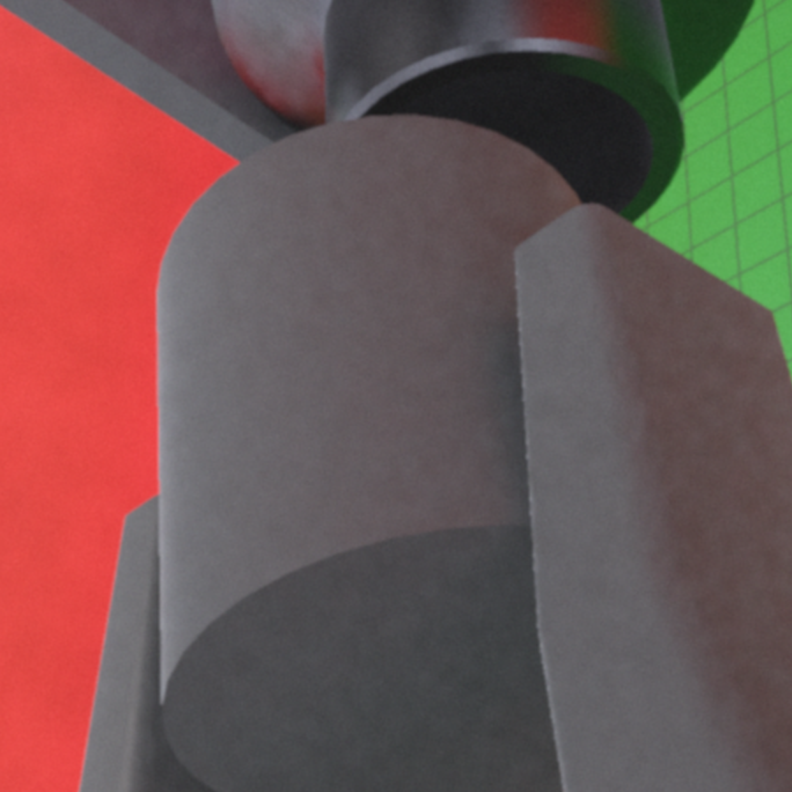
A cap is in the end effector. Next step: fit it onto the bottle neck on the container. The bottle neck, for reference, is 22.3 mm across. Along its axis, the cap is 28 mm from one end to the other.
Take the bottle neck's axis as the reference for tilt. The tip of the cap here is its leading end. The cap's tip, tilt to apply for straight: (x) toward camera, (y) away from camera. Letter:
x
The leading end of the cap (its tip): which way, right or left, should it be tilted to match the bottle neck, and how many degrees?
Right, 5°
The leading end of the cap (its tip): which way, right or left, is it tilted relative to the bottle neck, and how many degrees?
Left, 5°
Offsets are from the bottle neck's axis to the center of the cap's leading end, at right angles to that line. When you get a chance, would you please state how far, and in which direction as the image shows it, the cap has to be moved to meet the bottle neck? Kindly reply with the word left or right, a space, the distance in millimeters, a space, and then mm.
right 8 mm
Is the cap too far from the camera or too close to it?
Too far from the camera, by 1 mm.
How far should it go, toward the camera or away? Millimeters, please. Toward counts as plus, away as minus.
+1 mm
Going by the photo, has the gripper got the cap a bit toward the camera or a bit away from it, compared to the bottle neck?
A bit away from the camera, 1 mm.
